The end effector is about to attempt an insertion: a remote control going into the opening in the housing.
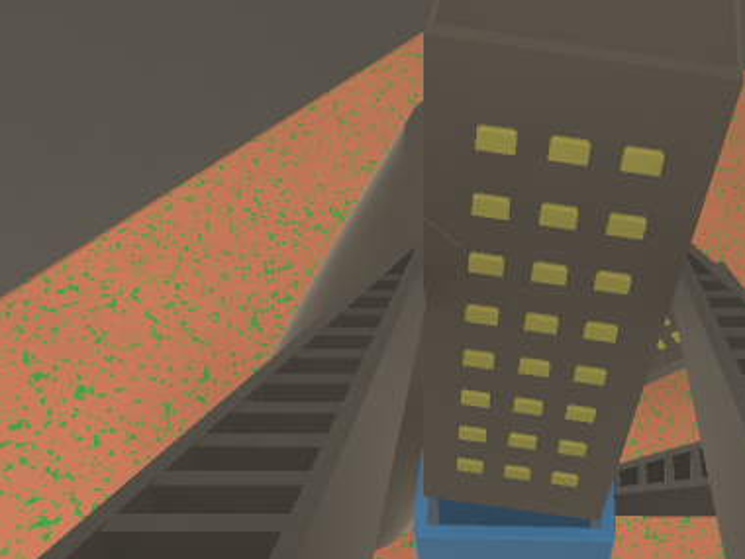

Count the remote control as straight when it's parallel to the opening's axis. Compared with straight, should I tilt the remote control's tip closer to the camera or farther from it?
Closer to the camera.
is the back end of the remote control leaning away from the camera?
no
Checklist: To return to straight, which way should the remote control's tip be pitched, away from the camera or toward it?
The tip should be pitched 3° toward the camera.
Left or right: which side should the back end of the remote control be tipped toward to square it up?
Left
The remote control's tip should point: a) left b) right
b
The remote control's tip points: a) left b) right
a
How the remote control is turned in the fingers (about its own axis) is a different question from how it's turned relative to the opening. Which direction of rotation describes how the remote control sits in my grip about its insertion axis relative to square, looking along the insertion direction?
Clockwise
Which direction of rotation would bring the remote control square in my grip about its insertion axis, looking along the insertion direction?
Counterclockwise
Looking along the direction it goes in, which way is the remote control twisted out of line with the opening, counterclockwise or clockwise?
It's twisted 6° clockwise out of line.
